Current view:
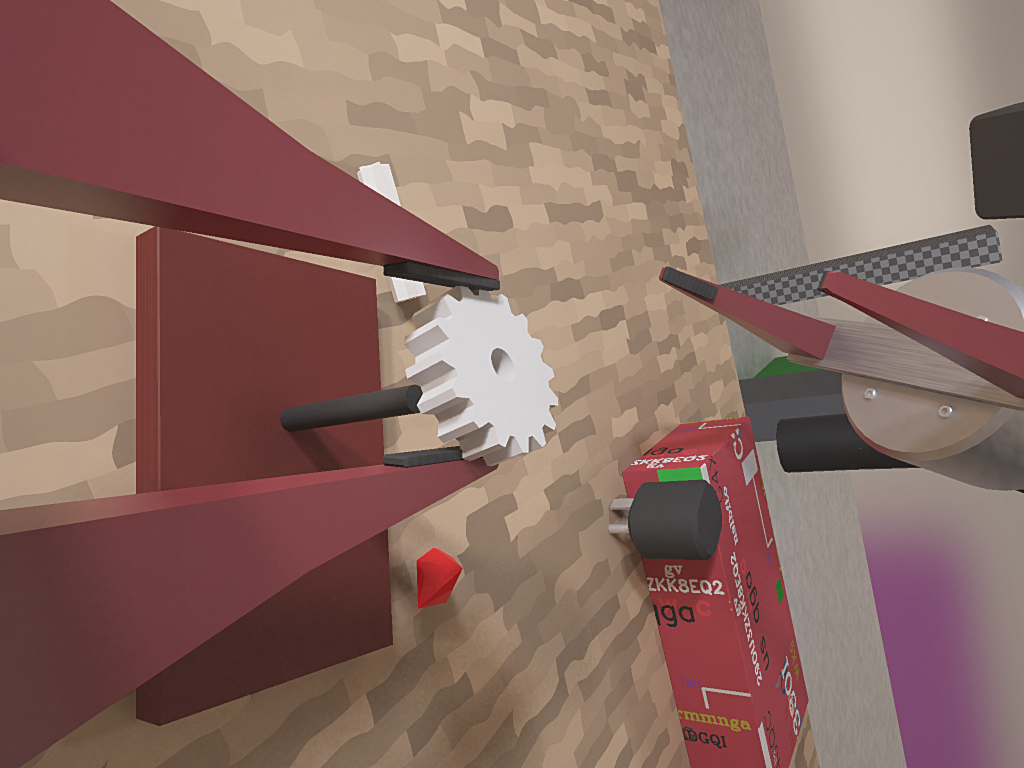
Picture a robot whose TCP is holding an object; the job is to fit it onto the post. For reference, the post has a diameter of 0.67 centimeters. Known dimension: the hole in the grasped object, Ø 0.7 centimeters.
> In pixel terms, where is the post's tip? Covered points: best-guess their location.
(416,398)

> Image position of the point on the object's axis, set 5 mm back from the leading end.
(488,372)

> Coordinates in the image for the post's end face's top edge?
(413,384)

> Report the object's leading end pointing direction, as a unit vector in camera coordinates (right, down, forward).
[-0.76, 0.35, 0.54]

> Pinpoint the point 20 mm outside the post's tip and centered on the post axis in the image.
(484,387)

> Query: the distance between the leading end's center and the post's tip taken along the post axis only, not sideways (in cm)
2.4 cm

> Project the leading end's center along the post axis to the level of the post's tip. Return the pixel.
(386,395)

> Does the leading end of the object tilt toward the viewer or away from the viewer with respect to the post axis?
toward

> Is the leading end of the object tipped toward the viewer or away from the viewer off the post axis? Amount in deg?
toward, 2 degrees

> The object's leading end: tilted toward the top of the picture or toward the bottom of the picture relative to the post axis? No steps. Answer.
down

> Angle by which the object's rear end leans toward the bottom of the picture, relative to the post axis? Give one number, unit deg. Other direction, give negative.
-13

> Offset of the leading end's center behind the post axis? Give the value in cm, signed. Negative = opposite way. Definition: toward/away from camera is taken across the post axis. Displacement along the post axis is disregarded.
-0.9

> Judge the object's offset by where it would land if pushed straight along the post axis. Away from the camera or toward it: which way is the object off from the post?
toward
